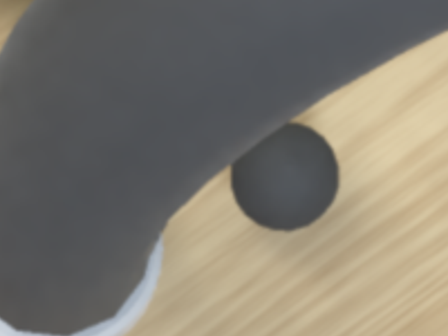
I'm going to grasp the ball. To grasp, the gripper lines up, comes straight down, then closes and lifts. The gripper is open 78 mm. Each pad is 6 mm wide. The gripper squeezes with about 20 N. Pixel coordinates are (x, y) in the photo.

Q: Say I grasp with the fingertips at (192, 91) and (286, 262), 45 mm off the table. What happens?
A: The fingers miss it, and close on air.
